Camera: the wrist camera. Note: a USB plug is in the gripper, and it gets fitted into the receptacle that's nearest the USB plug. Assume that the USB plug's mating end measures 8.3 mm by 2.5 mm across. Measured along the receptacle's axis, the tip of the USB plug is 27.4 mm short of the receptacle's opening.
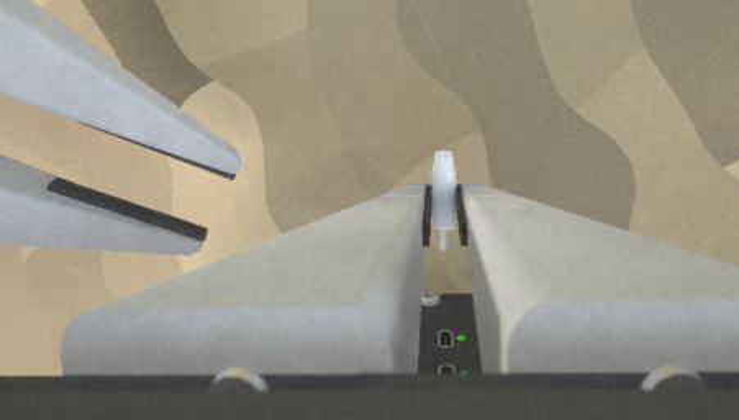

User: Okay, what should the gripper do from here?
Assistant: Swing the USB plug's tail end 2° to the left, pivoting on its tip. Move the USB plug 1.9 mm toward the viewer. Then push it straight in.

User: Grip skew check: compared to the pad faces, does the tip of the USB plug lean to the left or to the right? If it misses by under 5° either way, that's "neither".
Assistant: neither

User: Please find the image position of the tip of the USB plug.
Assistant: [443, 245]

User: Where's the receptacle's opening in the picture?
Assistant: [445, 338]

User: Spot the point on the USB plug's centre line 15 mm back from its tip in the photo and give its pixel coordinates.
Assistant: [443, 194]

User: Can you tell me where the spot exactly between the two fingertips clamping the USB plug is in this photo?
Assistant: [443, 192]

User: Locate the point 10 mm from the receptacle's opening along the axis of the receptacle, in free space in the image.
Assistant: [444, 305]

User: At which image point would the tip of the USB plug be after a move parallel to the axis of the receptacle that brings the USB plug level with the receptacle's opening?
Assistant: [446, 335]

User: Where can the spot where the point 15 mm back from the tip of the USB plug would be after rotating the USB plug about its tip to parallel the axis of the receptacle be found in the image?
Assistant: [441, 194]
